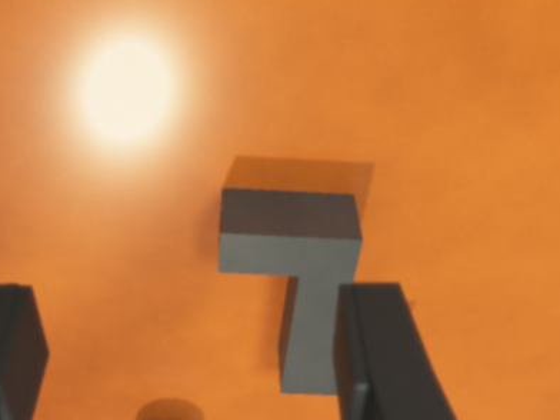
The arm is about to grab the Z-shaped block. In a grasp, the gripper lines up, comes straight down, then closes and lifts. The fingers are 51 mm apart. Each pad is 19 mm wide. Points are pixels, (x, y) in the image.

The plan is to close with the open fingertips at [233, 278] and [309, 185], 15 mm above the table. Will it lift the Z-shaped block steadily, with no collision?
Yes
